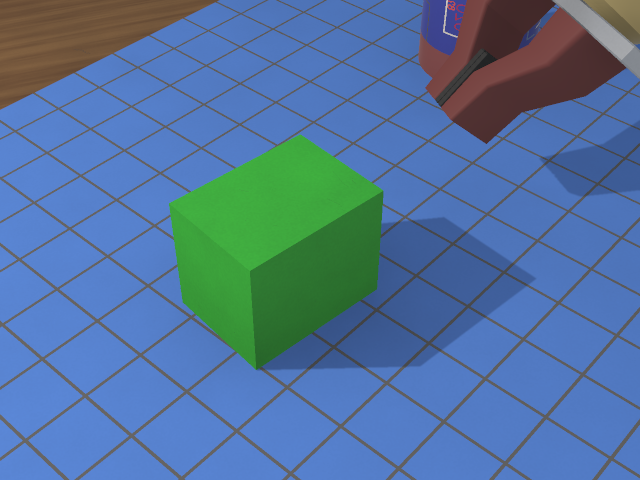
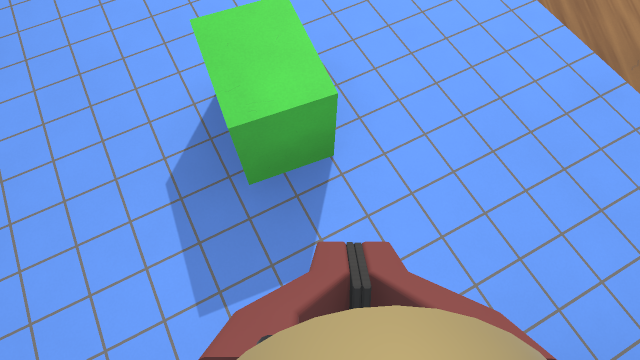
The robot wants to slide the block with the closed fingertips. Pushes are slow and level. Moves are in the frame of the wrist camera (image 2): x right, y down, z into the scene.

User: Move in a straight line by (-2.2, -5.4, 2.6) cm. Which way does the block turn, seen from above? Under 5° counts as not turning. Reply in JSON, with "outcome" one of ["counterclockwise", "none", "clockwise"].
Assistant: {"outcome": "none"}
